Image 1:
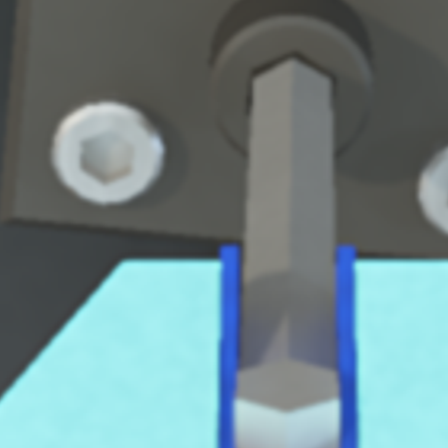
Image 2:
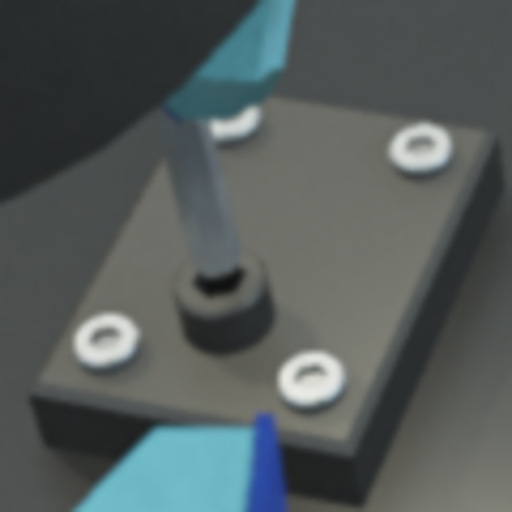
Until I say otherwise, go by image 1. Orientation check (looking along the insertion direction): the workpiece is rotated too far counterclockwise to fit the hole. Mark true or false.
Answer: True
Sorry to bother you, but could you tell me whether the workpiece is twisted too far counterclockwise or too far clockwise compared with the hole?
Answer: Counterclockwise
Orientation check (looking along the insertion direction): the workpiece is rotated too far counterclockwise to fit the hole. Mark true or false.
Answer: True
